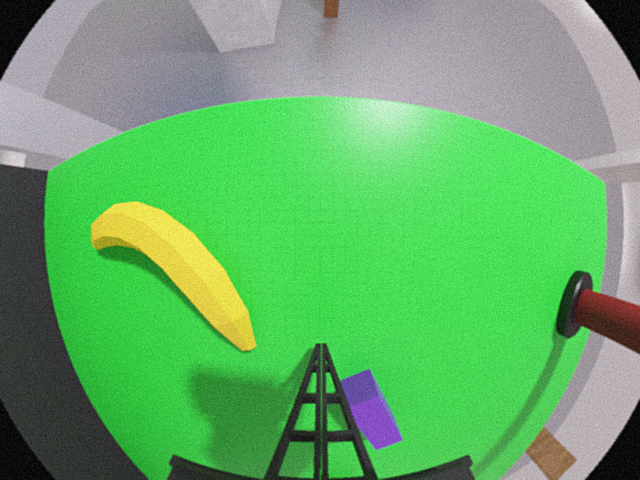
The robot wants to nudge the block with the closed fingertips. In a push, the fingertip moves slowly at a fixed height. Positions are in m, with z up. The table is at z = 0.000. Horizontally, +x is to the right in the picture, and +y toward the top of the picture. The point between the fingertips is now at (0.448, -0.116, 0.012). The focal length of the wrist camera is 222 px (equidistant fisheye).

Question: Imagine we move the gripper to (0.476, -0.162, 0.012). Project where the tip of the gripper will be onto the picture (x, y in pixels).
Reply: (359, 393)

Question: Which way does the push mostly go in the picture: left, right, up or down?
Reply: down

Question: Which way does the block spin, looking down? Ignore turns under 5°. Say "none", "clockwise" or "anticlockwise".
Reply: none

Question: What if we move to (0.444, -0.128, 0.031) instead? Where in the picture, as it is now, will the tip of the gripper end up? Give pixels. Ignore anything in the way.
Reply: (315, 376)

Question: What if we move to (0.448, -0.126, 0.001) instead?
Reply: (321, 348)
